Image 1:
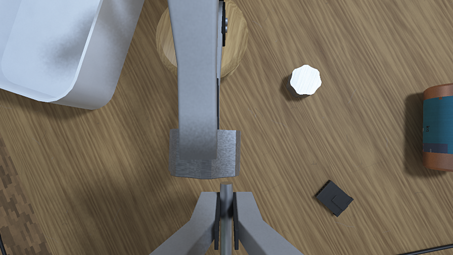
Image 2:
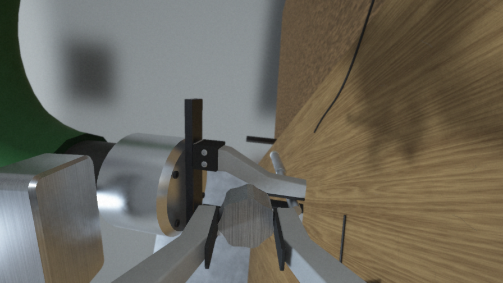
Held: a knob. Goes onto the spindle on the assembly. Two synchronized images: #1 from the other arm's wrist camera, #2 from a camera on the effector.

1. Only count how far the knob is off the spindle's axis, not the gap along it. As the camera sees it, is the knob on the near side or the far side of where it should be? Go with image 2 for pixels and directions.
the near side

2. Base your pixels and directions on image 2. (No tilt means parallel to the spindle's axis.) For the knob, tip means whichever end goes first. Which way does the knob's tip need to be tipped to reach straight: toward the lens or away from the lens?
Away from the lens, by 1.7°.

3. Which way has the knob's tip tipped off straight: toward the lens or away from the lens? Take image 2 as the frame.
Toward the lens, by 1.7°.
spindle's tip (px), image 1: [226, 182]
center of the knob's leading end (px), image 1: [205, 171]
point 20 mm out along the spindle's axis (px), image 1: [226, 145]
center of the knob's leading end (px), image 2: [246, 206]
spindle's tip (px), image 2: [296, 211]
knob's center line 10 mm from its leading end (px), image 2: [246, 217]
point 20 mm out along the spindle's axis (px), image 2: [303, 231]
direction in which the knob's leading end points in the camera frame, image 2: [-0.04, -0.25, 0.97]
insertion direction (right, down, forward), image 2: [-0.01, -0.23, 0.97]
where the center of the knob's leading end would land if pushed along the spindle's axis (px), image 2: [246, 196]
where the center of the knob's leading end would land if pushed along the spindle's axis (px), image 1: [204, 203]
